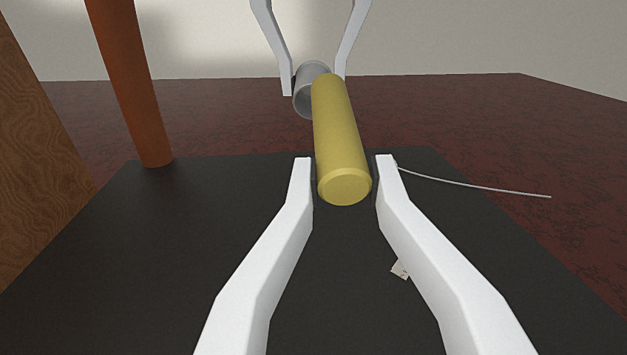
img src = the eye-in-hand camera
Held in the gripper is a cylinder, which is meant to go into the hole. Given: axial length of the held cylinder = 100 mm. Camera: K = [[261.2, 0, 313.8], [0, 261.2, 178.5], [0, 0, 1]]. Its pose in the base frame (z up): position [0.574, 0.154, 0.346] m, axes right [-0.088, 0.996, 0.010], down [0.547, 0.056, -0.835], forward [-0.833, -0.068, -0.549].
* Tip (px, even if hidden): (328, 89)
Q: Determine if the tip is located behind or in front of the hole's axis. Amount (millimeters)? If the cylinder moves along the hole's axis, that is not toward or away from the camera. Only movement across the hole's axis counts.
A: In front, 17.9 mm
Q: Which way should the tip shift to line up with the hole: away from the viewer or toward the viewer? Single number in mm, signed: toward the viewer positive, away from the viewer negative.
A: -17.9
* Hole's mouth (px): (312, 103)
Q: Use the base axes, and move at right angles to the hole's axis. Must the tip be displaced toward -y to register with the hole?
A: Yes
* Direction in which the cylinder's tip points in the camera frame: [-0.04, -0.71, 0.70]
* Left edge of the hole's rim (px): (294, 102)
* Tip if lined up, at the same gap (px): (311, 110)
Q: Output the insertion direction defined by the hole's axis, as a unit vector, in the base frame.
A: [-0.98, -0.06, 0.21]
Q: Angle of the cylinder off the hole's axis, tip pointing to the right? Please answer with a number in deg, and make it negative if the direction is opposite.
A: -3.9
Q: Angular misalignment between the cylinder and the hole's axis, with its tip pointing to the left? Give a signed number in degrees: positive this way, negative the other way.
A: 3.9
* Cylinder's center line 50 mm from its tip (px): (334, 128)
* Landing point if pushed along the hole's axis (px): (327, 81)
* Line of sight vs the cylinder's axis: 27.2°
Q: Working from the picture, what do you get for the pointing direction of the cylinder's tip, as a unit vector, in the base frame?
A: [-0.97, -0.13, 0.21]
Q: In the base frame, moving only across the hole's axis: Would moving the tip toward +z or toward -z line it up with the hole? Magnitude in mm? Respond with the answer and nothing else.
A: -z, 17.5 mm
